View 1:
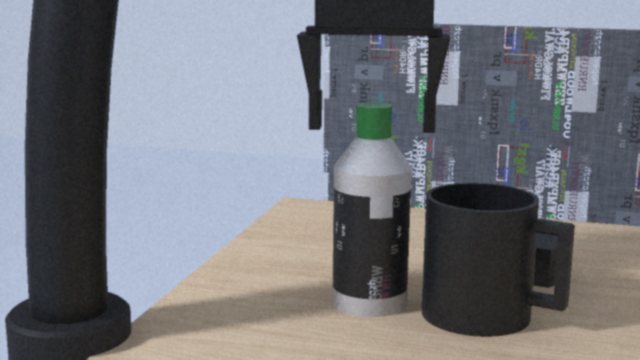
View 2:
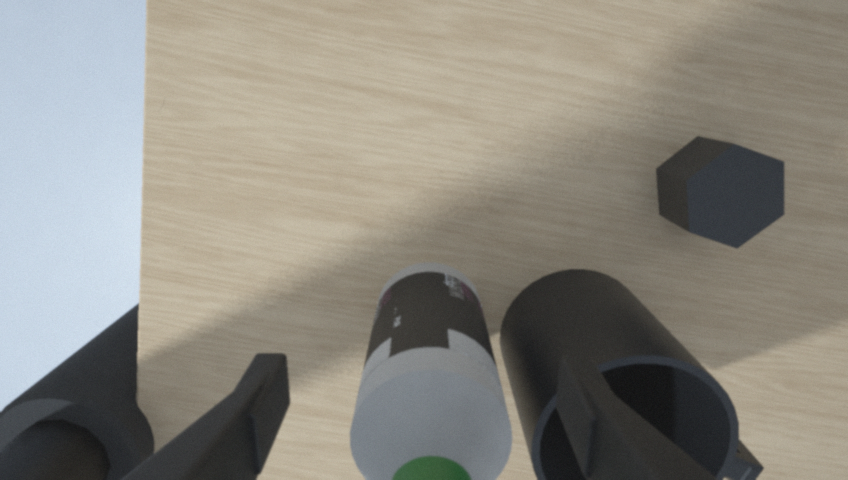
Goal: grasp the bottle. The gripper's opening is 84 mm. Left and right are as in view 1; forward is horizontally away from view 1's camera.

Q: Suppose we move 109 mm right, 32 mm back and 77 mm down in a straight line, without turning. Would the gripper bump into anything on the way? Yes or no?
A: Yes
